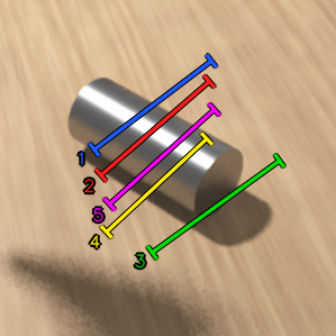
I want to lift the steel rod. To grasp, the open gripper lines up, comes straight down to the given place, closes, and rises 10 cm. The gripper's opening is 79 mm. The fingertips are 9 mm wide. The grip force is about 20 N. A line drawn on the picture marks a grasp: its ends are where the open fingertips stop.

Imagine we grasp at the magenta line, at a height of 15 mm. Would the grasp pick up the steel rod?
Yes
